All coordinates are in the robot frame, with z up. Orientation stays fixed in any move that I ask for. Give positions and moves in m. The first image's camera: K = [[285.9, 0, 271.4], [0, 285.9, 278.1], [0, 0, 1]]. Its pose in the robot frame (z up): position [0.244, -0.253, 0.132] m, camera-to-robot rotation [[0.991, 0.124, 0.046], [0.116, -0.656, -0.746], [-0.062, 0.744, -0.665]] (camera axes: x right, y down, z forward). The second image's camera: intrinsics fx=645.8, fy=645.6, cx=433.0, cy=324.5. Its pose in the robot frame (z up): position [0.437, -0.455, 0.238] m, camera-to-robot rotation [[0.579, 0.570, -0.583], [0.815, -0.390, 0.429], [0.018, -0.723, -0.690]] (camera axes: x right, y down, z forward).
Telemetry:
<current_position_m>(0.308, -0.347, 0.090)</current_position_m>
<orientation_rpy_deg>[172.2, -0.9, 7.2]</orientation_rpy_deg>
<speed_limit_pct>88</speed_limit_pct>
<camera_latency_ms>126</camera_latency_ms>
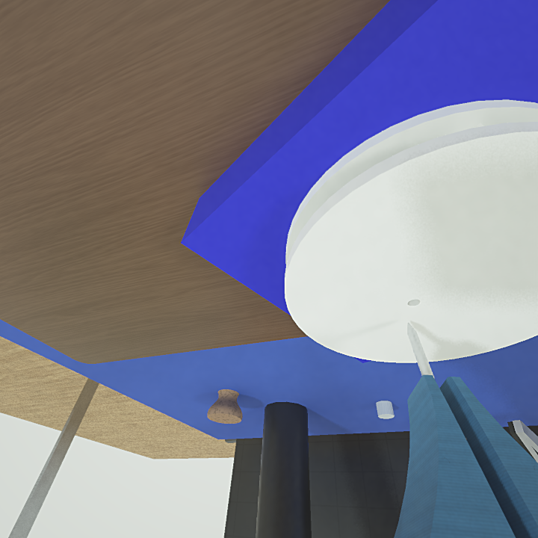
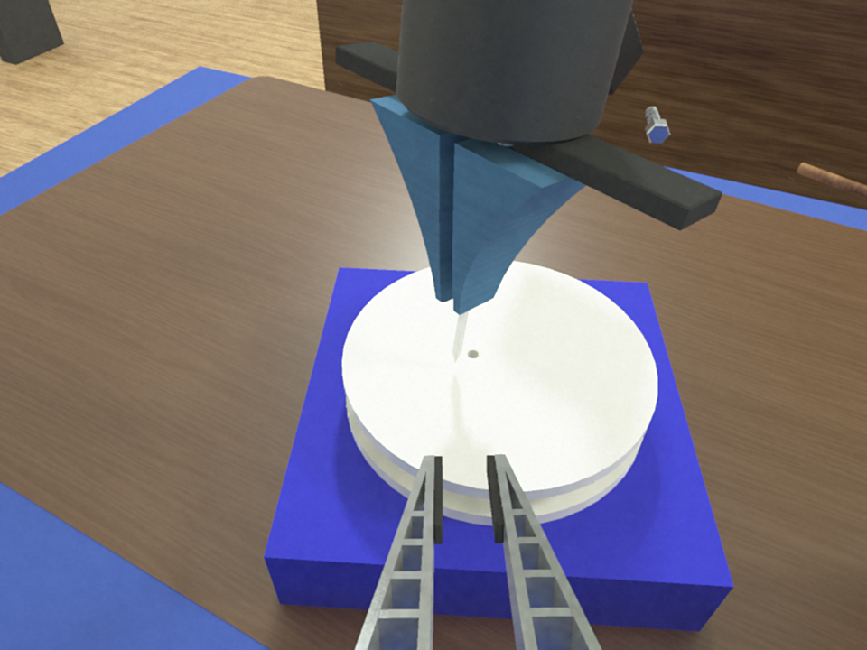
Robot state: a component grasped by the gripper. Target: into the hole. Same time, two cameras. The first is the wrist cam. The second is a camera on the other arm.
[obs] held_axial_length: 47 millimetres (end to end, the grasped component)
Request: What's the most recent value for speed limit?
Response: 88%
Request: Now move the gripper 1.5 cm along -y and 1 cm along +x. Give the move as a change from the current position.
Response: (0.010, -0.015, 0.000)
